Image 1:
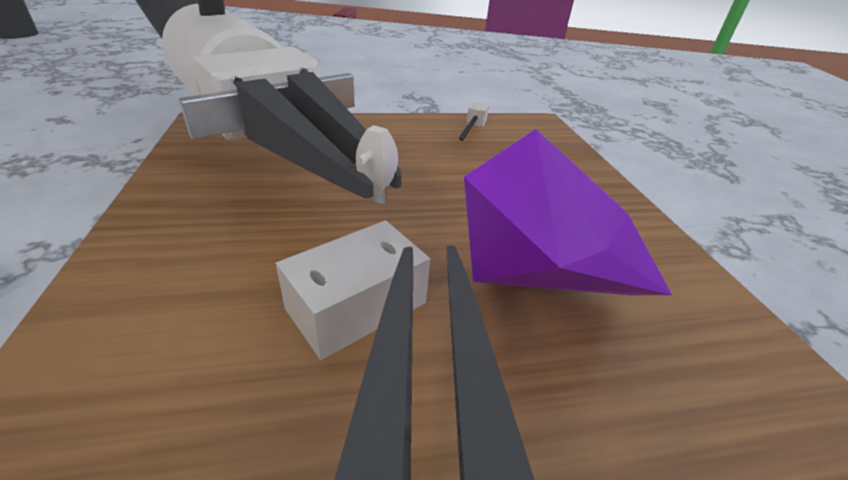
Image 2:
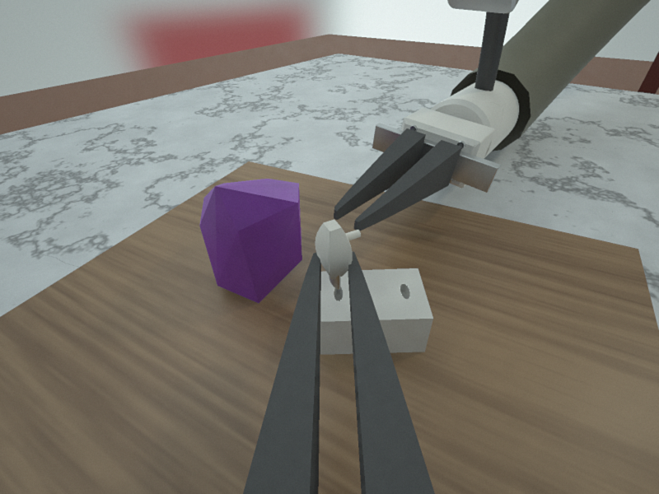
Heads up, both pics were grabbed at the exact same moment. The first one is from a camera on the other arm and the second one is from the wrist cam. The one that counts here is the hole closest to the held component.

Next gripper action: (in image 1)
Twist the held component 25° clockwise, as seen from its upper end. Move the held component 4.5 mm right and 8.7 mm to the near side. Then push it straight in.

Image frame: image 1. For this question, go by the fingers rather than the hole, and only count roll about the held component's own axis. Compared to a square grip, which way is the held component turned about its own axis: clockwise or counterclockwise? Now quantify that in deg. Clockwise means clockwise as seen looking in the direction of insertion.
25° counterclockwise

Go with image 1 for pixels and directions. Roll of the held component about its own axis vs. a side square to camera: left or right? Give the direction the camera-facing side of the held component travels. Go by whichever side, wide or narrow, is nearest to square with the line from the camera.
left

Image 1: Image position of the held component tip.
(377, 200)

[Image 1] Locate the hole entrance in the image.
(388, 247)

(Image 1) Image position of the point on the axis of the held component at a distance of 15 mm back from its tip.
(377, 166)

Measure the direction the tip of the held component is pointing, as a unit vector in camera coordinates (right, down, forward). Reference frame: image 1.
[-0.07, 0.79, 0.62]

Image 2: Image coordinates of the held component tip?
(334, 282)

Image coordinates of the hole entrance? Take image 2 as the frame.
(338, 293)

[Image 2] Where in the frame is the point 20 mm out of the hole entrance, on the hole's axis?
(337, 261)

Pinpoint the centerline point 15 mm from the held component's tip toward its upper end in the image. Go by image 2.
(333, 255)

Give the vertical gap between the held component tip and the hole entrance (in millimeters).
17.1

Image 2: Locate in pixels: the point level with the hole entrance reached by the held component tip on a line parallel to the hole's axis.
(336, 309)

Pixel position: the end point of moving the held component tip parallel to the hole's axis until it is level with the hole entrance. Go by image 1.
(377, 234)
